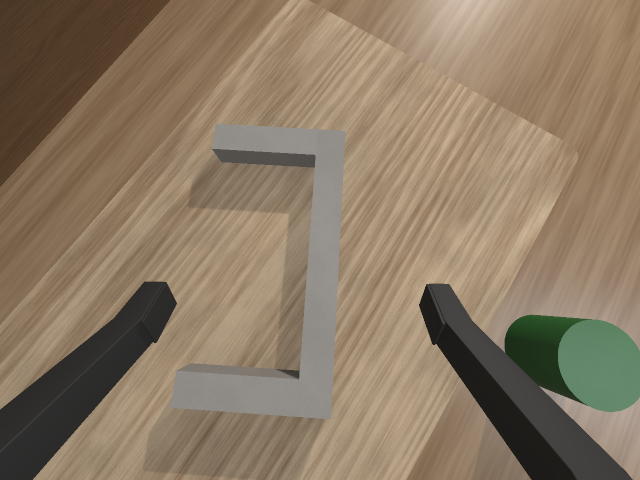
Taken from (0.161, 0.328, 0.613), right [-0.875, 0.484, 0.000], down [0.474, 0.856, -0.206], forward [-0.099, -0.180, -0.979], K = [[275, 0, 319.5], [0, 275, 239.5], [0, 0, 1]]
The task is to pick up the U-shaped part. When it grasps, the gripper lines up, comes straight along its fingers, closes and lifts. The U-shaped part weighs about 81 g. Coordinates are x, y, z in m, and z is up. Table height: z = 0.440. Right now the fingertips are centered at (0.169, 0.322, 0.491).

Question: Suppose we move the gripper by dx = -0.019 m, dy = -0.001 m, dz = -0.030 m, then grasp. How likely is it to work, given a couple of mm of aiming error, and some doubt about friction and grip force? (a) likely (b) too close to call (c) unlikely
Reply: b
